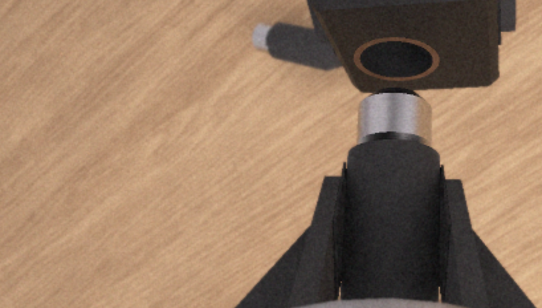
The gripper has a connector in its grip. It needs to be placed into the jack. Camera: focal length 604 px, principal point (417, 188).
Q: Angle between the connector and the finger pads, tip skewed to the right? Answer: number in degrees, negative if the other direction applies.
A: 0
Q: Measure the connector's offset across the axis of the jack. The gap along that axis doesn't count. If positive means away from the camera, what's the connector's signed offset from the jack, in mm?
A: -3.5 mm
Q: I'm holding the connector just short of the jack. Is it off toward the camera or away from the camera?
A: It's off toward the camera.
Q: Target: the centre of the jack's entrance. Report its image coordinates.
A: (396, 60)
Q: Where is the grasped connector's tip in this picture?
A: (395, 99)
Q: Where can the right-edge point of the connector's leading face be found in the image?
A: (421, 100)
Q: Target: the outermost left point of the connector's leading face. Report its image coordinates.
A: (369, 98)
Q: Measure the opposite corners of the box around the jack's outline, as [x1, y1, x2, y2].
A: [360, 40, 432, 77]
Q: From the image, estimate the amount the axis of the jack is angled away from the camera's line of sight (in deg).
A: 61
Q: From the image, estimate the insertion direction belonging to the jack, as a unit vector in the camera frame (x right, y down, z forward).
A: [0.01, -0.95, 0.30]
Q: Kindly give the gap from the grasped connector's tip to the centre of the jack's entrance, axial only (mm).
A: 11.9
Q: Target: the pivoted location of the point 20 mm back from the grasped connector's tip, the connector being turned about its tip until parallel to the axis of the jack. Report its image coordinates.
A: (393, 182)
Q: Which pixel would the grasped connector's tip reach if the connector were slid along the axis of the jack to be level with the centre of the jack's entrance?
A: (396, 52)
